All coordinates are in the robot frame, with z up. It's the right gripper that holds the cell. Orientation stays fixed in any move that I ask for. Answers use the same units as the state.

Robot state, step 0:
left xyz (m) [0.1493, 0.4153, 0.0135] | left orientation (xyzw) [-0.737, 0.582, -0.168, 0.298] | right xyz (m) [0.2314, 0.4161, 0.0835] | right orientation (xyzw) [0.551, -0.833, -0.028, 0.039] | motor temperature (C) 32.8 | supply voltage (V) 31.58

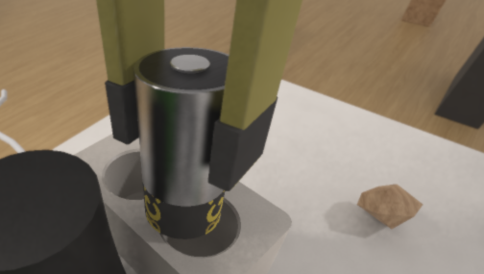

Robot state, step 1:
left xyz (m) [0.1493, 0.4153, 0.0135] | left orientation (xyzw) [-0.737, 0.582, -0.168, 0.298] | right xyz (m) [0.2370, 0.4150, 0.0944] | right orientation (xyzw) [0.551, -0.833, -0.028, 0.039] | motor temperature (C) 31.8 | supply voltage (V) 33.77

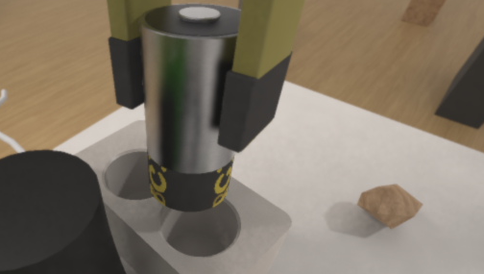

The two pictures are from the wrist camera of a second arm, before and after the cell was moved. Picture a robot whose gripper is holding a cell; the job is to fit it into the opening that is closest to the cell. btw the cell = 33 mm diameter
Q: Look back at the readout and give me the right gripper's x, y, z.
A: [0.2370, 0.4150, 0.0944]

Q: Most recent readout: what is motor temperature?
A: 31.8 C

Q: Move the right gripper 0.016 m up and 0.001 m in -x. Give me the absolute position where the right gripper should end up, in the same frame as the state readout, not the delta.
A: [0.2360, 0.4150, 0.1104]

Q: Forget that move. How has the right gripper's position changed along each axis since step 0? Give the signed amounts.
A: [0.0056, -0.0011, 0.0109]
